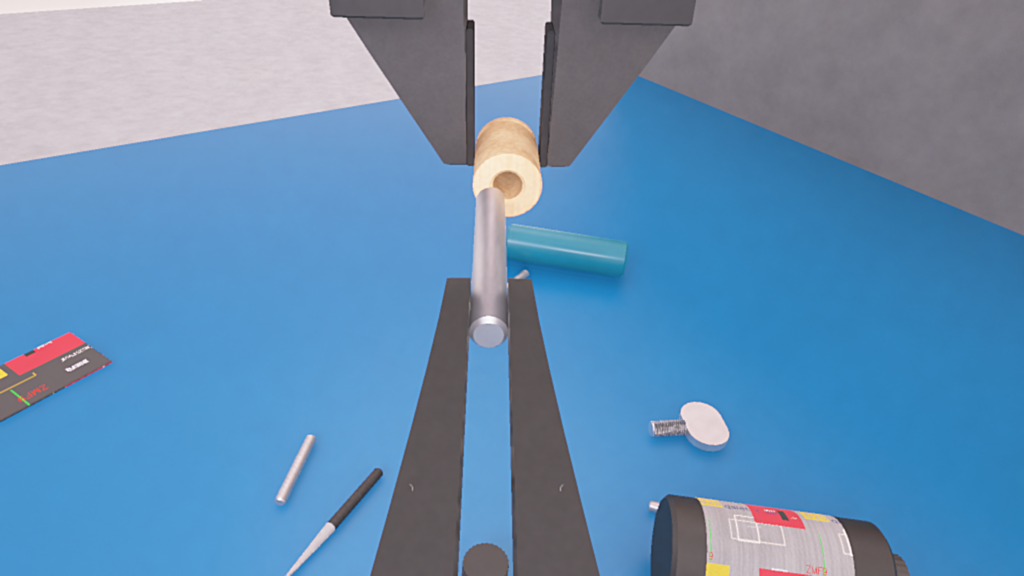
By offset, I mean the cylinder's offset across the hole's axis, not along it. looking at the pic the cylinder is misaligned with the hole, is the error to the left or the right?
to the left
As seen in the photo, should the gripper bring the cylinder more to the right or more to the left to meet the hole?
It should bring it more to the right.
